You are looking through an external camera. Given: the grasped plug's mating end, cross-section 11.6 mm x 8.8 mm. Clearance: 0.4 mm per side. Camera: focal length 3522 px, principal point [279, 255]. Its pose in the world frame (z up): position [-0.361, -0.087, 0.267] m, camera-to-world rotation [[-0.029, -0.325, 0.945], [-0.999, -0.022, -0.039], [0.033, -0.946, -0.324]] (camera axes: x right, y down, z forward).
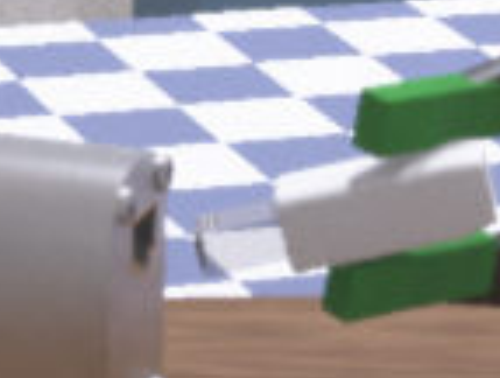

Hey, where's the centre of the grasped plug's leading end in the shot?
[199, 244]
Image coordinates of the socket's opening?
[143, 235]
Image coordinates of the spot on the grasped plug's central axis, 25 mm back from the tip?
[341, 213]
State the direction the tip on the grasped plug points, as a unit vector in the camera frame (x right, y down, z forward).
[-0.97, 0.21, 0.11]
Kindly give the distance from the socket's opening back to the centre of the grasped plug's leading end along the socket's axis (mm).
10.3 mm
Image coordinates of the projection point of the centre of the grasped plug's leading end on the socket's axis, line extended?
[200, 242]
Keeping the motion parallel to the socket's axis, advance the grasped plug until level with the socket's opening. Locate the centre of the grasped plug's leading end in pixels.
[141, 236]
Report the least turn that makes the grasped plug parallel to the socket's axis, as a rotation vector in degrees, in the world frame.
[15, -5, -14]
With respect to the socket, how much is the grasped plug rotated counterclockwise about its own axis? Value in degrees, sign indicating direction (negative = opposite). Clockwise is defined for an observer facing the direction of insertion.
1
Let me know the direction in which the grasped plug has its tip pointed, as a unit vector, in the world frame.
[0.06, 0.96, -0.27]
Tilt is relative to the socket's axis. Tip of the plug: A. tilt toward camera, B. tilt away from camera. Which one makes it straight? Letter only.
B
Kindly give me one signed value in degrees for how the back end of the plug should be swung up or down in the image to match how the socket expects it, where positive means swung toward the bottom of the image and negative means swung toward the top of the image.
+19°
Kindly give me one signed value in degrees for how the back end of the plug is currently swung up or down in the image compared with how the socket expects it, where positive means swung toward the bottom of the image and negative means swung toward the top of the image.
-19°
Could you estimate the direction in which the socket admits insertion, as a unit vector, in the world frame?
[0.31, 0.95, 0.00]
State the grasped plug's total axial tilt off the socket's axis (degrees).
21°
